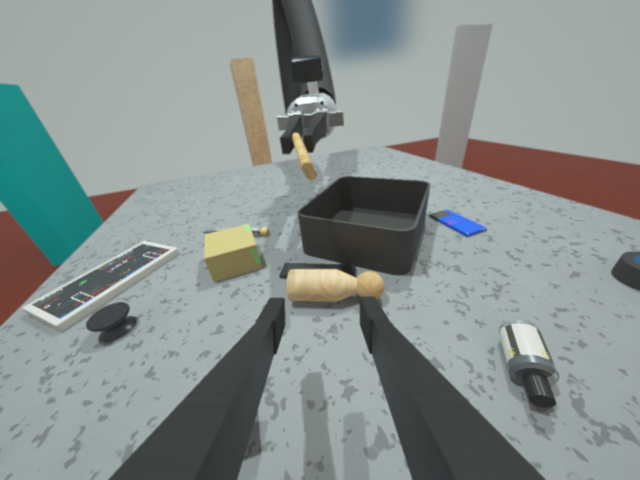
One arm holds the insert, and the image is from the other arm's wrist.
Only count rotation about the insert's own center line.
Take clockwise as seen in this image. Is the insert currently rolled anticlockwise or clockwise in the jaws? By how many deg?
22° anticlockwise
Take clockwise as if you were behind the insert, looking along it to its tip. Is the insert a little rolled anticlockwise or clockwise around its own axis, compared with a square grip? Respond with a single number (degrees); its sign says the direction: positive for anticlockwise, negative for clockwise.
-22
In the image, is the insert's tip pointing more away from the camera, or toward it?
toward
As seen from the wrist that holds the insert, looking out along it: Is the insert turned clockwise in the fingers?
yes
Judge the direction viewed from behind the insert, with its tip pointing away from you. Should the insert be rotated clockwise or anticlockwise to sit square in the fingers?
anticlockwise
